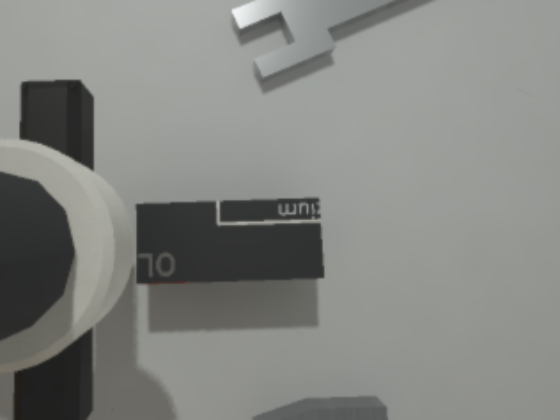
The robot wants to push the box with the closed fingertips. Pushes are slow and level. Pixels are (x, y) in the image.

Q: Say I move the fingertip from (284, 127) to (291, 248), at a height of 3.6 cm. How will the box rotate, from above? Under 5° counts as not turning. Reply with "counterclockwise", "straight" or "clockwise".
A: clockwise
